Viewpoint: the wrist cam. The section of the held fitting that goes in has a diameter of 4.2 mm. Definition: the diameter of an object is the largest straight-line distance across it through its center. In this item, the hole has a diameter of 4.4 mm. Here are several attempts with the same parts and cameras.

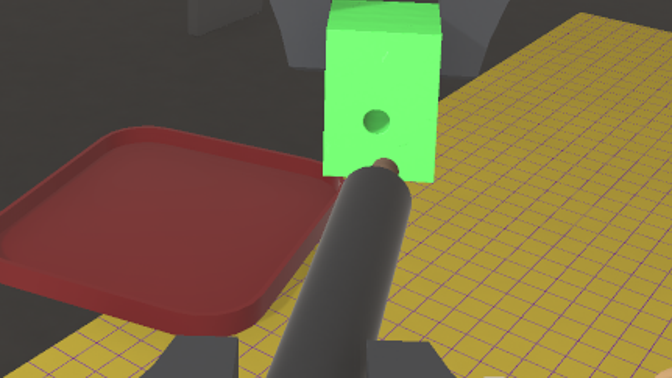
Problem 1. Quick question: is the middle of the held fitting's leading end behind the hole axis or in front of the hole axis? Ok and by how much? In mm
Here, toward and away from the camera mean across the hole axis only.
0.7 mm behind
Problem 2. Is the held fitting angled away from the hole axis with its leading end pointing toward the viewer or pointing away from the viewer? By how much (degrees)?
0 degrees
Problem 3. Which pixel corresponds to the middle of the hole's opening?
(376, 122)

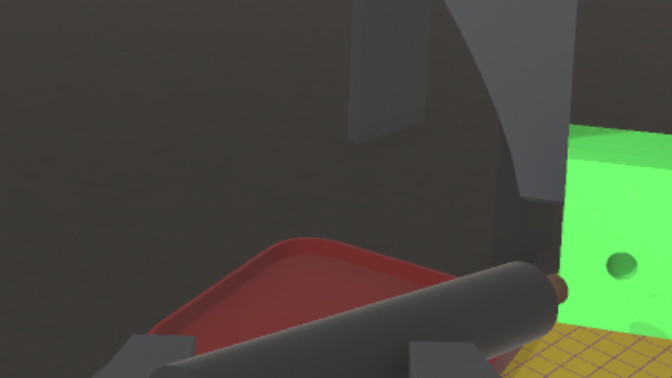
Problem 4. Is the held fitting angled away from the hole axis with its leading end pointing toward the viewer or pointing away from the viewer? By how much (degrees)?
14 degrees away
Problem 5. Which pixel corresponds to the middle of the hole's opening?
(622, 266)

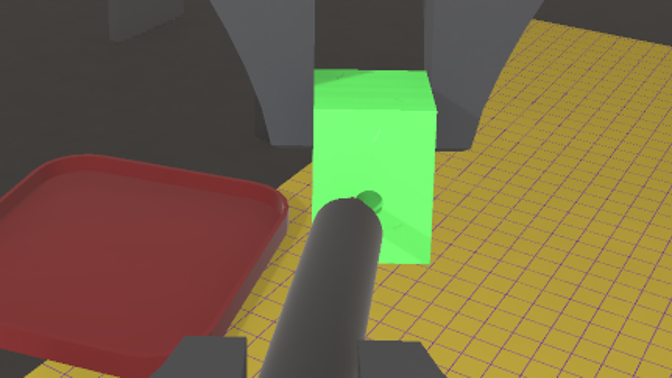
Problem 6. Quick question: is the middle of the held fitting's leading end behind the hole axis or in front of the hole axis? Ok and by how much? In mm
0.3 mm in front
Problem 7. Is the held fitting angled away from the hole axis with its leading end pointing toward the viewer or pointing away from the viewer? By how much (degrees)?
10 degrees away
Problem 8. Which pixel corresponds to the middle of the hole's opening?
(369, 204)

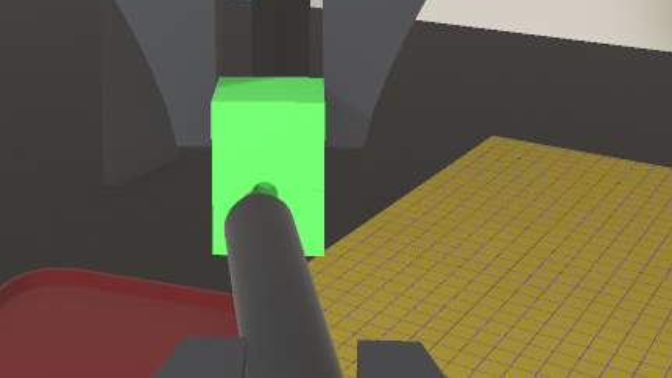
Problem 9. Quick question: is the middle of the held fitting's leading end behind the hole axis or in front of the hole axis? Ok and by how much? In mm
2.9 mm in front
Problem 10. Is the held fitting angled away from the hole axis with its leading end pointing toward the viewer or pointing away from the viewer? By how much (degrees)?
1 degree away
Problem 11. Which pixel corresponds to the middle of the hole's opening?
(264, 195)

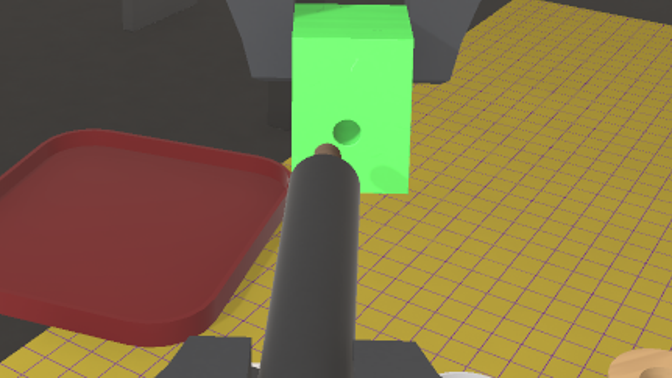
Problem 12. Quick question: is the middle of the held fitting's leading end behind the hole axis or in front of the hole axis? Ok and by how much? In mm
1.0 mm behind
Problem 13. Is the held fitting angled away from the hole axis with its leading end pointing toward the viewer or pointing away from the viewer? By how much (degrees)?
1 degree toward
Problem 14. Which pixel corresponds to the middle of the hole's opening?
(347, 133)

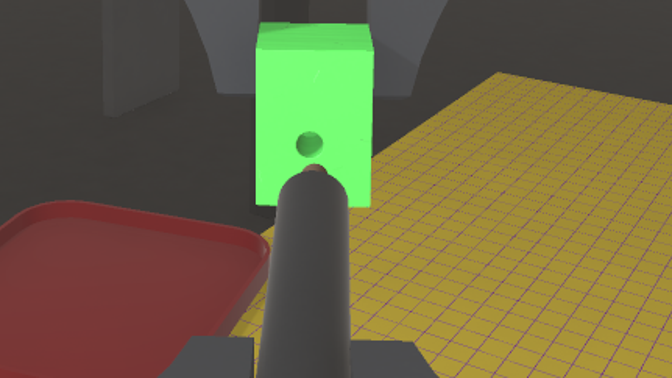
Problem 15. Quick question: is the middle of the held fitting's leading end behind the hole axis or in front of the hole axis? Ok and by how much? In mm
1.9 mm behind
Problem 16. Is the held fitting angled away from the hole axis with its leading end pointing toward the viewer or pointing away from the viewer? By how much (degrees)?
2 degrees toward
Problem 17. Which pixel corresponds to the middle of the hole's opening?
(309, 145)

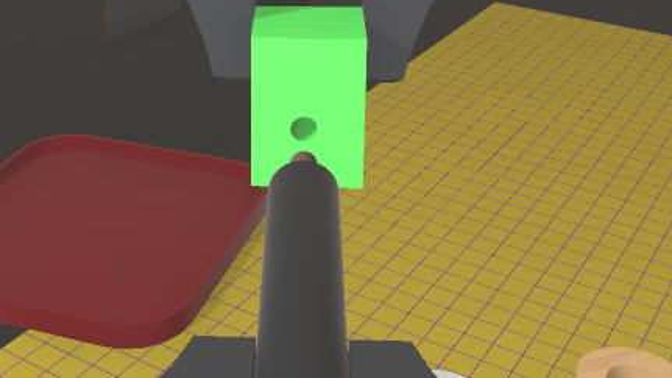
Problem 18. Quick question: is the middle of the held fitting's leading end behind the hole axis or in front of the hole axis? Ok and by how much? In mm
0.0 mm
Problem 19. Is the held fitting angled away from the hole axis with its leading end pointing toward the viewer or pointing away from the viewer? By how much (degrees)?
0 degrees
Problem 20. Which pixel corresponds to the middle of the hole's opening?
(304, 129)

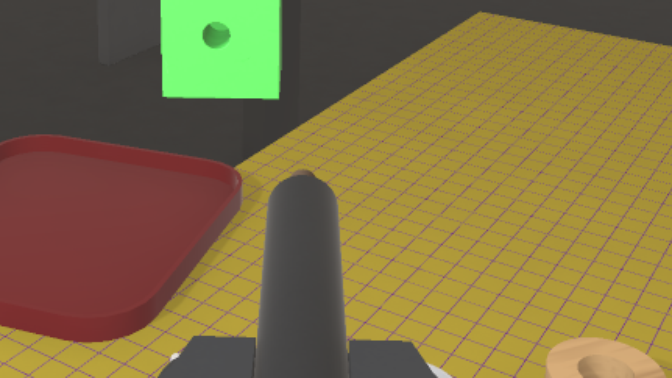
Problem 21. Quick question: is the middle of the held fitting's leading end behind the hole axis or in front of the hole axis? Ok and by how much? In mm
19.1 mm behind
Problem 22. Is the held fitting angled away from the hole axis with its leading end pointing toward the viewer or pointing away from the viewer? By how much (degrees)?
2 degrees away
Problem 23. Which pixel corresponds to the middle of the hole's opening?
(216, 36)
